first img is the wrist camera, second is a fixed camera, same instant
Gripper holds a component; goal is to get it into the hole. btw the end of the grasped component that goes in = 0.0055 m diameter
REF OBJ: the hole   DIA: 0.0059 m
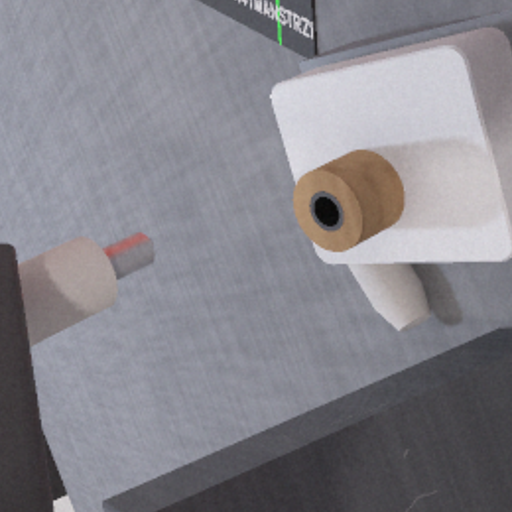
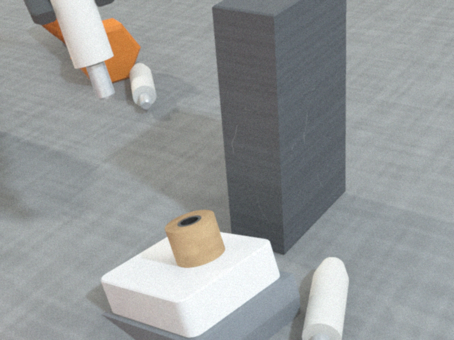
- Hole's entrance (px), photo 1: [326, 211]
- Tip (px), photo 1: [147, 246]
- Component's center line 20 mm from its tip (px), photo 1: [45, 295]
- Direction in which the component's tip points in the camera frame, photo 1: [0.80, -0.36, 0.48]
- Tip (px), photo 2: [106, 97]
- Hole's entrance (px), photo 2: [189, 221]
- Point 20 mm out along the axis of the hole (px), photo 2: [169, 161]
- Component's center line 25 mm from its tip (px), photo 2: [77, 14]
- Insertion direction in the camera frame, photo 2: [0.29, 0.91, 0.29]
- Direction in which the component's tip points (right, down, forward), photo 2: [0.29, 0.91, 0.29]
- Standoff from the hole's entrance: 4.44 cm
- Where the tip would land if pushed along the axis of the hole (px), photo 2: [154, 233]
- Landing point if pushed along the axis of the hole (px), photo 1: [334, 157]

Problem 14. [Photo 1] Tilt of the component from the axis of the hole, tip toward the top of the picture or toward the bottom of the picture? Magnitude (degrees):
0°

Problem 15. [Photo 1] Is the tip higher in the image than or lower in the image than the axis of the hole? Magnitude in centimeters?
Higher, 0.81 cm

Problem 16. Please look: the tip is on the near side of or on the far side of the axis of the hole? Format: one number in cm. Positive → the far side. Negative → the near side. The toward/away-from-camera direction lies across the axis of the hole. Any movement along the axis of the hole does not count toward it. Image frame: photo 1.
-0.78

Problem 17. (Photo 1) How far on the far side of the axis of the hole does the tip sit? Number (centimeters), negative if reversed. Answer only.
-0.78
